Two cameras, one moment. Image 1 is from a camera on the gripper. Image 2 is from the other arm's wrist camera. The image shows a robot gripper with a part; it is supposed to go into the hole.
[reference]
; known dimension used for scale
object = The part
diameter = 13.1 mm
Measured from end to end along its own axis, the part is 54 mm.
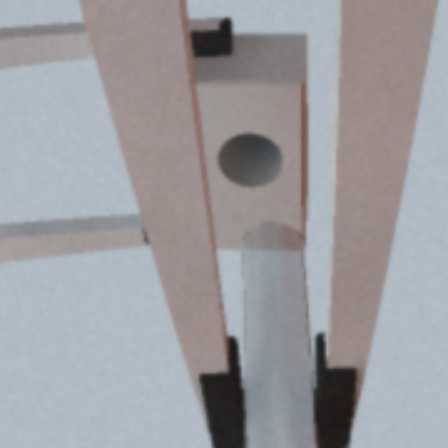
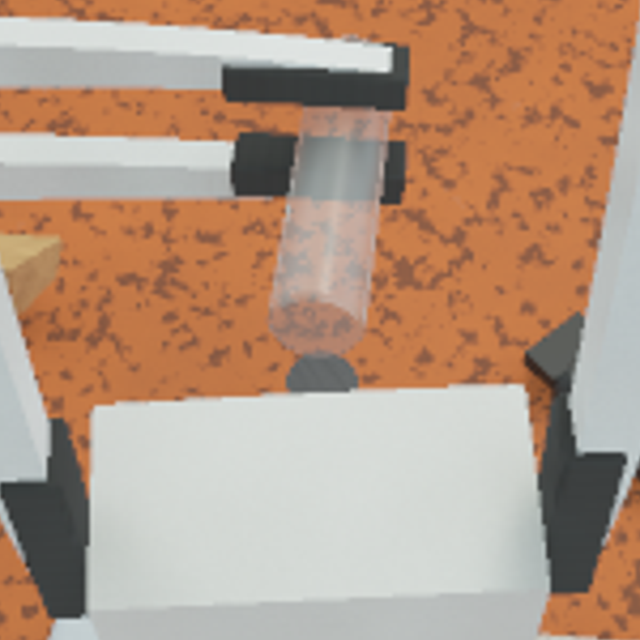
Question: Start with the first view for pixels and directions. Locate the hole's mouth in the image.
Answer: (250, 161)

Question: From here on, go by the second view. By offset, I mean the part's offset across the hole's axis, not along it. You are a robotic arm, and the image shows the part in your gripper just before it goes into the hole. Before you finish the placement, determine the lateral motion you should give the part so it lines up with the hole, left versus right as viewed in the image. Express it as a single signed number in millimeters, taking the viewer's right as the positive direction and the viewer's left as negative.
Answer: -5 mm

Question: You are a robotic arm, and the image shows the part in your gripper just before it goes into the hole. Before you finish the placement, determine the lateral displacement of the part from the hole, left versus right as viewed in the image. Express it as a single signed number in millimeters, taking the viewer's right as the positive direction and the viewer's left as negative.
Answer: +5 mm

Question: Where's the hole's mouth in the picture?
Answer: (283, 462)

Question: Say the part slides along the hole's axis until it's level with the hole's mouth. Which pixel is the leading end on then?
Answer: (324, 485)

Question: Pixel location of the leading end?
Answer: (315, 329)

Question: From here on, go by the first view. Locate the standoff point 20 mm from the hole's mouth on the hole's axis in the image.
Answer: (243, 212)

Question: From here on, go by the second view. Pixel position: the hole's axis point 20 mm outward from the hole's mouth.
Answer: (278, 327)

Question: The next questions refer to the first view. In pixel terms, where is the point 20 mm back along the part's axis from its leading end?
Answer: (275, 316)

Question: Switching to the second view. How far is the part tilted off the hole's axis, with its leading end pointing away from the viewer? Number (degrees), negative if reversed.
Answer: -5

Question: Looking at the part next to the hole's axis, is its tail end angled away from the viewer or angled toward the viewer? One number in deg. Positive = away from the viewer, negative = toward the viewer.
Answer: 5

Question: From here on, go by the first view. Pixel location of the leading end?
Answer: (272, 241)

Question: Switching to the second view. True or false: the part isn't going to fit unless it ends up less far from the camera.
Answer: True

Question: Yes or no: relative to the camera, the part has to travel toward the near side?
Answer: Yes

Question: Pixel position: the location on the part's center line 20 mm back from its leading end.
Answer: (331, 222)

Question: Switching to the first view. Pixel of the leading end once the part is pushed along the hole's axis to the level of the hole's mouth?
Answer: (278, 177)

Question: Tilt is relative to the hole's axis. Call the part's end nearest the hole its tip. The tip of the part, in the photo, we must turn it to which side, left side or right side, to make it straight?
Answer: right

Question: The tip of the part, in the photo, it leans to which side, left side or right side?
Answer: left
